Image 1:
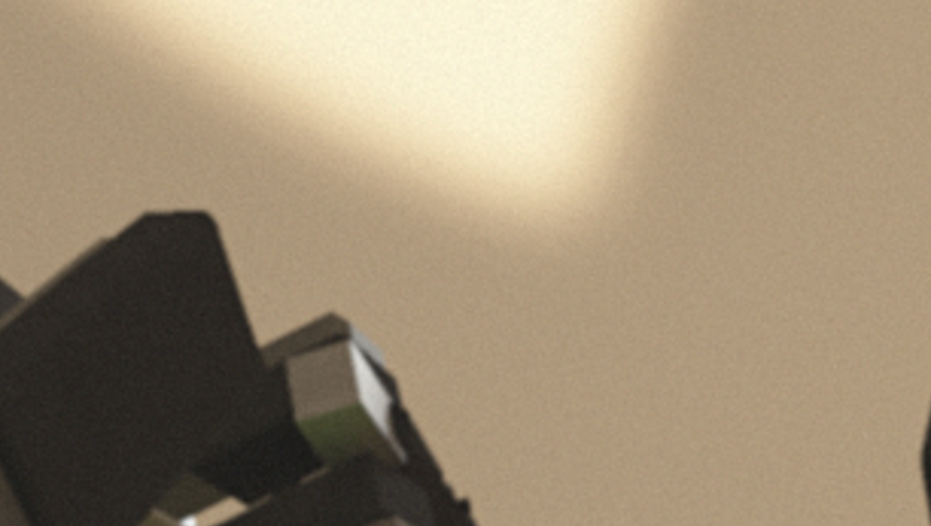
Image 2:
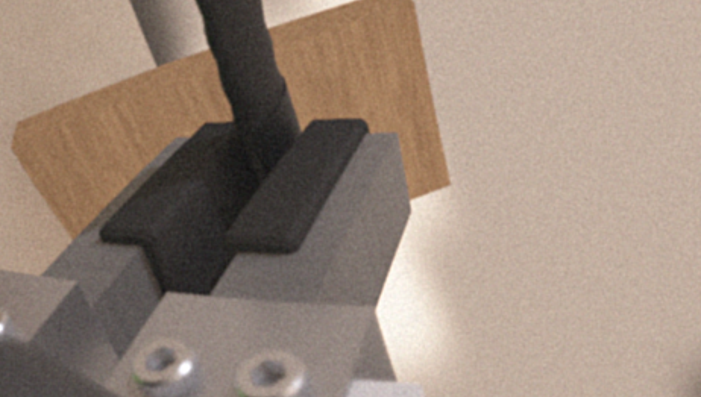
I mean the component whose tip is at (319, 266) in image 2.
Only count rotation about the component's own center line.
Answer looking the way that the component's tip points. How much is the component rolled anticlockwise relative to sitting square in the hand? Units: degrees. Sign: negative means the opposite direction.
1

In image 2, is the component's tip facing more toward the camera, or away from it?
Away

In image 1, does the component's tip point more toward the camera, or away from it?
Toward
